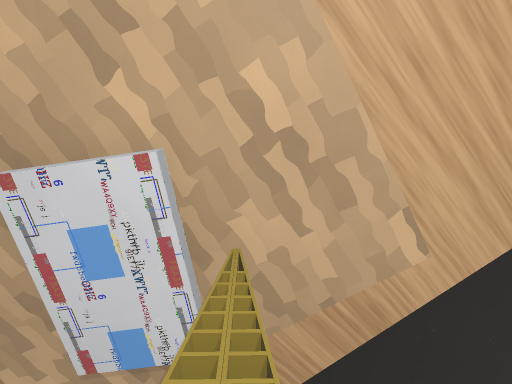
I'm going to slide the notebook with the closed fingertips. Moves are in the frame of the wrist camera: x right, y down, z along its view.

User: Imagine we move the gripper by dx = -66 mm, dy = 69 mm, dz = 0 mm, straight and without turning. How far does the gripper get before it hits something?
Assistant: All the way
